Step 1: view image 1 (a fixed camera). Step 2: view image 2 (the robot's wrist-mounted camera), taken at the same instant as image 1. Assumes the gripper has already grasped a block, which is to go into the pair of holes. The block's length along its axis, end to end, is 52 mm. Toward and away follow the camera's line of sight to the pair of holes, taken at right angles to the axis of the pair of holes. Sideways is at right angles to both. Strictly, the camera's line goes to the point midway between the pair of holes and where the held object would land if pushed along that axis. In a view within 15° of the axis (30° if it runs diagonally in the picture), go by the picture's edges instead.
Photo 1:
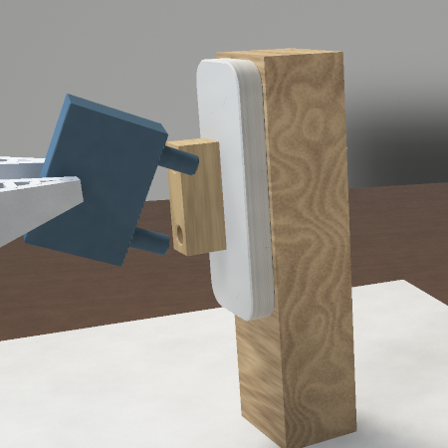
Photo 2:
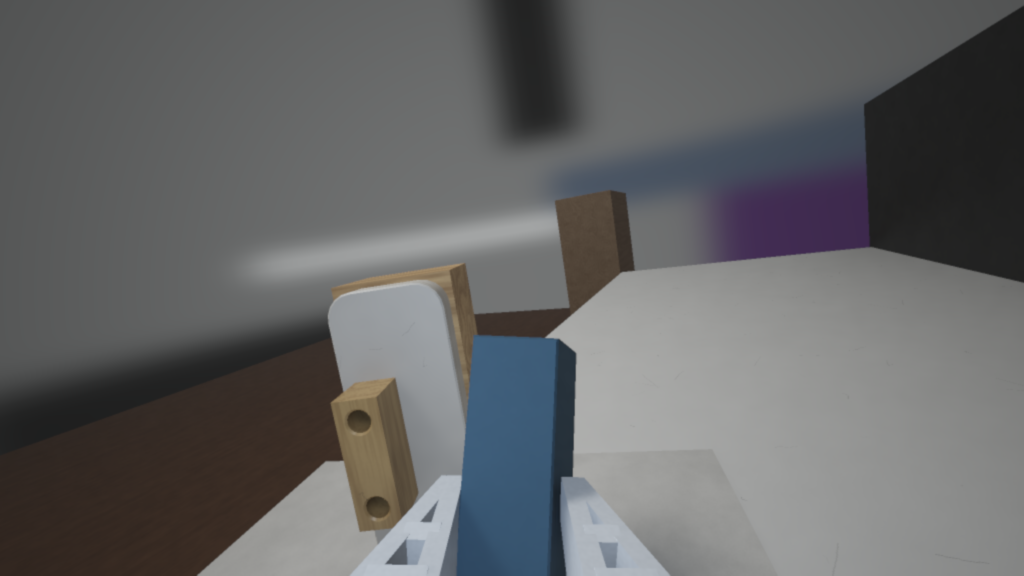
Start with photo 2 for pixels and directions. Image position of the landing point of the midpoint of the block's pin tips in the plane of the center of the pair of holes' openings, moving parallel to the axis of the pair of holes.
[547, 414]
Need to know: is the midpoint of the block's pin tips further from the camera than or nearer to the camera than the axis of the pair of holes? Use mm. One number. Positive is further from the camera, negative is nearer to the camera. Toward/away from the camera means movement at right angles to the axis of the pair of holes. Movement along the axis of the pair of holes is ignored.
-43
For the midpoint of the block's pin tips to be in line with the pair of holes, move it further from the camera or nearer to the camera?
further
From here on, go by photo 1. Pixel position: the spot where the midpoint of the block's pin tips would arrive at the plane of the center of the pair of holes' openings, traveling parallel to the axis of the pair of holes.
[235, 198]
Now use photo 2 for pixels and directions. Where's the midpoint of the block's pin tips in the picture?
[550, 449]
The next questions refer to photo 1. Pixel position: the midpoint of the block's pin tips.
[181, 206]
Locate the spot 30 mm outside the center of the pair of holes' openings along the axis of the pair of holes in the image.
[111, 208]
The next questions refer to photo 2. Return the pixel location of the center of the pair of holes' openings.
[367, 466]
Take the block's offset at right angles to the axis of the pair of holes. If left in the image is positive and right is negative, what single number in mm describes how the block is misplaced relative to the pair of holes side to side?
-54 mm
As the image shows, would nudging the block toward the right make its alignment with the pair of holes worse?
Yes
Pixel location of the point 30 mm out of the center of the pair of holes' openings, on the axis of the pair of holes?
[325, 526]
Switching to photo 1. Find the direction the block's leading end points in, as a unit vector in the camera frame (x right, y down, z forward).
[0.85, 0.25, 0.46]
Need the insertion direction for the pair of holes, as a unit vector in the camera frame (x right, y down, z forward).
[0.84, -0.16, 0.52]
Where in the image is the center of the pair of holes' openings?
[176, 199]
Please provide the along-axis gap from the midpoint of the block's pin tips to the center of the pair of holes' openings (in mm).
23
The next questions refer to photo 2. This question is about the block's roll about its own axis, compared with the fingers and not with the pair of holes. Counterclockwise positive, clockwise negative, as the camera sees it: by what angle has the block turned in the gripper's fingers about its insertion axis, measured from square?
-3°
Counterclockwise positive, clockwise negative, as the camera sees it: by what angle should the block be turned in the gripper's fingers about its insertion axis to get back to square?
3°
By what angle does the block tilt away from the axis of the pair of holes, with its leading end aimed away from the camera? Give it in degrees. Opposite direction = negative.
16
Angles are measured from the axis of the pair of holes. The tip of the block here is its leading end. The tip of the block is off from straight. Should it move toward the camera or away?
toward
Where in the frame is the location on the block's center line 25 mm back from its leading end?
[534, 466]
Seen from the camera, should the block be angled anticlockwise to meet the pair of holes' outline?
Yes
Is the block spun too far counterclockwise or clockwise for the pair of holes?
Clockwise
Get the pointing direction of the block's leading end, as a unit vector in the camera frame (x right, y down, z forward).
[0.24, 0.23, 0.94]
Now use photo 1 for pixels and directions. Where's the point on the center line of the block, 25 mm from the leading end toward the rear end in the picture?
[118, 188]
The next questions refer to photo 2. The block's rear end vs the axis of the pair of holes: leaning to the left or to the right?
left
